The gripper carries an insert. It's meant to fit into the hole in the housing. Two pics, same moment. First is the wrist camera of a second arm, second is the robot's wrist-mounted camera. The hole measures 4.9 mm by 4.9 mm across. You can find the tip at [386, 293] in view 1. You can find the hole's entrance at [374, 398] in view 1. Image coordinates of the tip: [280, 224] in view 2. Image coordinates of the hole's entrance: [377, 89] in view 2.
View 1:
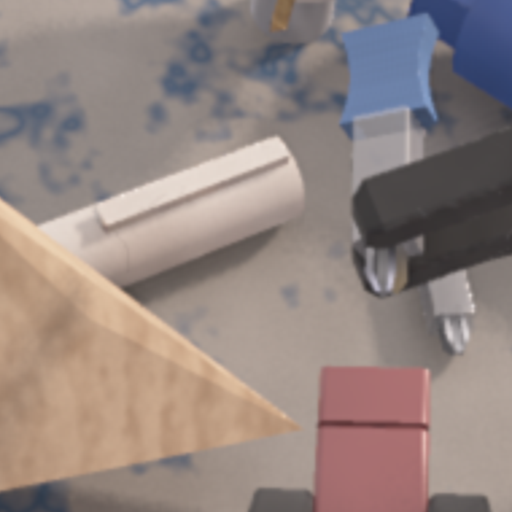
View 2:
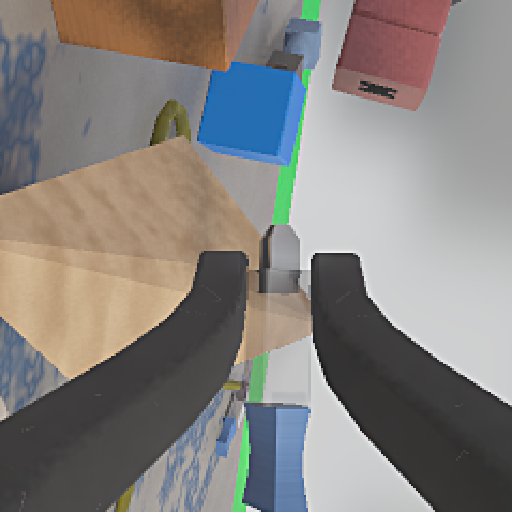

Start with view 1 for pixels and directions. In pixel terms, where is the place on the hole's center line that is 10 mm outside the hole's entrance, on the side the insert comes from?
[376, 330]
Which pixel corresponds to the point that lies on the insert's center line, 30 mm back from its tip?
[389, 91]
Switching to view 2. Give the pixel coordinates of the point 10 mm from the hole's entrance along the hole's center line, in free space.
[358, 157]
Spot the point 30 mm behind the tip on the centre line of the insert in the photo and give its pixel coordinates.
[275, 441]
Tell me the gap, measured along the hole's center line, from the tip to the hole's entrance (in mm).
22.3 mm
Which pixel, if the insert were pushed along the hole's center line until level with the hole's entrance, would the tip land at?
[322, 73]
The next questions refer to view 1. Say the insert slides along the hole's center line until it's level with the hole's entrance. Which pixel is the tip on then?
[382, 434]
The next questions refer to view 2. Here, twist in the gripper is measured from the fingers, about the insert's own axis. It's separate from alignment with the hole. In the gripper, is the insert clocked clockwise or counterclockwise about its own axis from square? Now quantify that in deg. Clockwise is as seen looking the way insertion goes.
Clockwise, 21.9 deg
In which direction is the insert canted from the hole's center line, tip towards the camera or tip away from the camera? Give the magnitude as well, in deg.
Towards, 0.9 deg
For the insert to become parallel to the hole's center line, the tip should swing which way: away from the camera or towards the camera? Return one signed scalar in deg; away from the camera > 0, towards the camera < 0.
0.9
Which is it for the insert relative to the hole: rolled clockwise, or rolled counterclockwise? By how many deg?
Clockwise, 21.9 deg
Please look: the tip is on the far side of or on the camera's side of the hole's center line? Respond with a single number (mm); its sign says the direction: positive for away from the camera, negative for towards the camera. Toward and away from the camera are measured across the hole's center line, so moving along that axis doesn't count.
-1.2
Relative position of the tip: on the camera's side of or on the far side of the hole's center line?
Camera's side
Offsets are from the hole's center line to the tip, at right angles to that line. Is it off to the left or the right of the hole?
left
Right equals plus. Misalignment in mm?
-8.0 mm
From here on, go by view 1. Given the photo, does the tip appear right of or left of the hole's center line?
Right
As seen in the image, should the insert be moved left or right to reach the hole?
Left
